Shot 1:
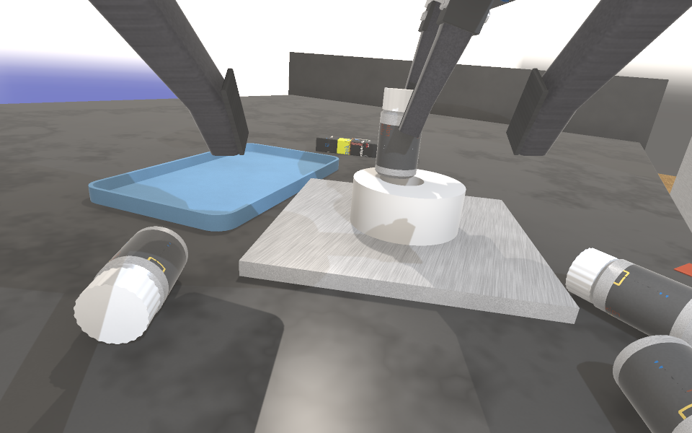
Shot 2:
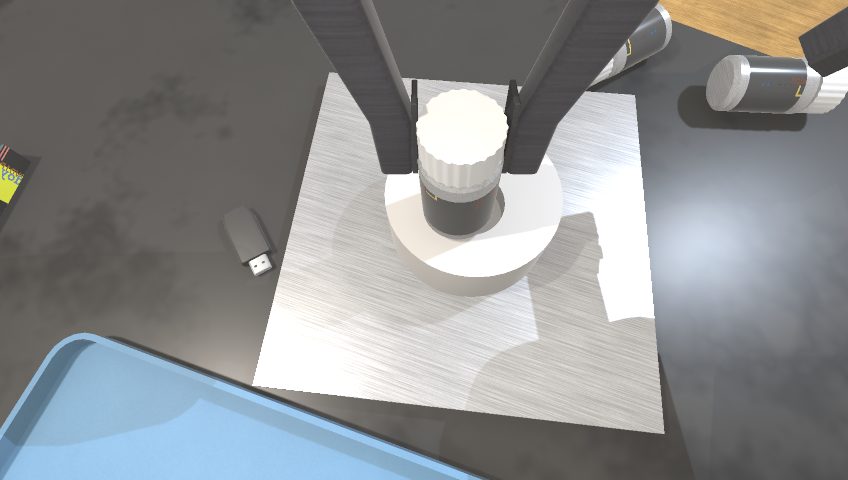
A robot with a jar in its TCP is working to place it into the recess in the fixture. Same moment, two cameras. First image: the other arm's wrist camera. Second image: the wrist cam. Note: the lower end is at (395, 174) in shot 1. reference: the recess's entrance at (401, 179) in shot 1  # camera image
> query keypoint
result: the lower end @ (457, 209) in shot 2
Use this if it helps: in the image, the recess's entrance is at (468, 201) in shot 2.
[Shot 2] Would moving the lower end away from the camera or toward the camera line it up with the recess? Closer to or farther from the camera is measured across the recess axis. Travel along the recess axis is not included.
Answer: Away
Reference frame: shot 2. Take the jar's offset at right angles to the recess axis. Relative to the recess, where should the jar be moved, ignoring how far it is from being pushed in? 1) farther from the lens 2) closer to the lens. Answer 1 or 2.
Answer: 1
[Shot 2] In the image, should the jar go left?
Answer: No
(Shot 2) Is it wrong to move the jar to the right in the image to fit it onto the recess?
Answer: No
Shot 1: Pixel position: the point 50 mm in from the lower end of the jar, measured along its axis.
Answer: (405, 91)
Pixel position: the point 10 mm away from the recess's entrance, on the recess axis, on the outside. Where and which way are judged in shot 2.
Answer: (470, 189)
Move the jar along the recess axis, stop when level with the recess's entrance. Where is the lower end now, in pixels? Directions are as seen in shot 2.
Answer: (457, 211)
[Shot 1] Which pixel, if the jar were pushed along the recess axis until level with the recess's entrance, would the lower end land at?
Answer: (394, 177)
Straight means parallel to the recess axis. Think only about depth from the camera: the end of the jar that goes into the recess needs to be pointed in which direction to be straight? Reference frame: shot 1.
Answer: Away from the camera
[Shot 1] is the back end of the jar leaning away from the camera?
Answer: yes
